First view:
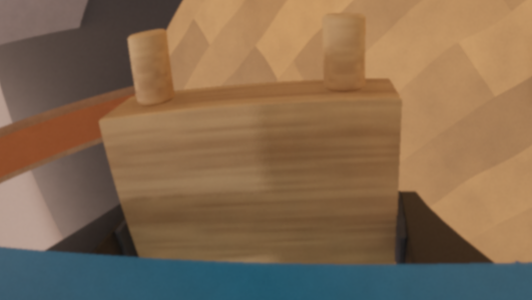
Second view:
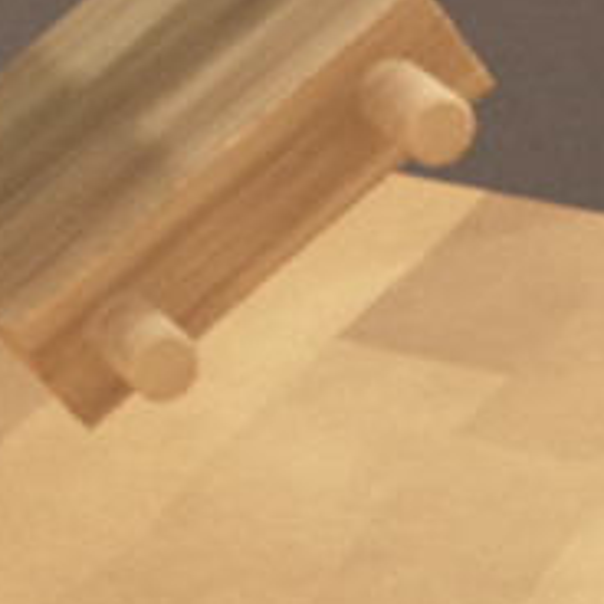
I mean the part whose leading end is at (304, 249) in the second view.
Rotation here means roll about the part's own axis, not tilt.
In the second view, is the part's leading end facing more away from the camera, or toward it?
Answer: toward
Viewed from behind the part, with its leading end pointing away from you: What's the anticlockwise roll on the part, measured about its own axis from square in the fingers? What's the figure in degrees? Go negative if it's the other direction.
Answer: -5
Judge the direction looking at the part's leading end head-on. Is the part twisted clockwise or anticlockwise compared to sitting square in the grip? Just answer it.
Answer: anticlockwise
